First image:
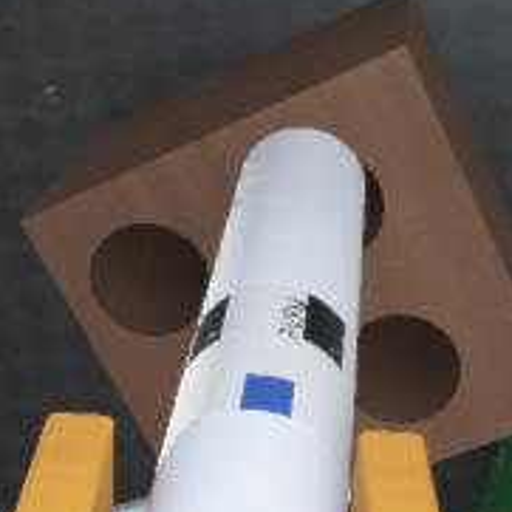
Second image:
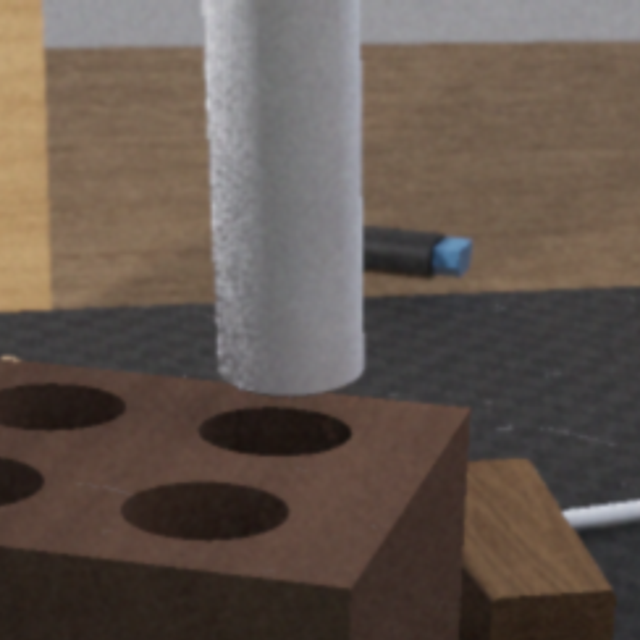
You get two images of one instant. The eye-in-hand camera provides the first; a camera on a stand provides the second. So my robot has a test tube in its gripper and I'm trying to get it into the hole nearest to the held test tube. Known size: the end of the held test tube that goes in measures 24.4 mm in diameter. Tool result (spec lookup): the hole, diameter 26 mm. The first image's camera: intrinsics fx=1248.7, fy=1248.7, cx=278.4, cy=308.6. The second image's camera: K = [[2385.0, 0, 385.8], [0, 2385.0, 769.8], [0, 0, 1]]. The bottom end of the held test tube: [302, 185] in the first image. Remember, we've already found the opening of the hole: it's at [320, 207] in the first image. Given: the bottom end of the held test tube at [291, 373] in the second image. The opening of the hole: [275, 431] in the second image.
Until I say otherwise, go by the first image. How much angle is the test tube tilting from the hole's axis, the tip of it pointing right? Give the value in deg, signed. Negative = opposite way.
-2
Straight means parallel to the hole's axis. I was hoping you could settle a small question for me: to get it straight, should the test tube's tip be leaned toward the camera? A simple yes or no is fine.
No
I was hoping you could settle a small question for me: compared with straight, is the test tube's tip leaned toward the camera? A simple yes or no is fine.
Yes
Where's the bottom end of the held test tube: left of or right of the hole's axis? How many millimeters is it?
left, 4.5 mm
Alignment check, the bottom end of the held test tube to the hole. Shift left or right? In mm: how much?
right, 4.5 mm
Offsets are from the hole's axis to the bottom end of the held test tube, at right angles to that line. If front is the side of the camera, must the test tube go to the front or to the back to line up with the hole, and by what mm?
To the back, 6.4 mm.
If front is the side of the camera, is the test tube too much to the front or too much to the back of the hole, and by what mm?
Too much to the front, 6.4 mm.
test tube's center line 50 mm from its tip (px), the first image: [282, 306]
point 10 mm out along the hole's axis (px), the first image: [316, 224]
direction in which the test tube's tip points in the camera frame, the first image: [0.08, -0.48, 0.88]
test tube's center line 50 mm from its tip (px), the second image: [283, 76]
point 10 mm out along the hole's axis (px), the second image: [276, 373]
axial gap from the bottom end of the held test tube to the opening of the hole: 7.9 mm
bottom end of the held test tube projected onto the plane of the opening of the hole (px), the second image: [290, 417]
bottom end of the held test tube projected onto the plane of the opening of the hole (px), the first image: [305, 173]
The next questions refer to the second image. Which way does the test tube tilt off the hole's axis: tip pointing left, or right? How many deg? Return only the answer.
right, 2 degrees
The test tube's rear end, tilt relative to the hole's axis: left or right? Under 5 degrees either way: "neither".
neither
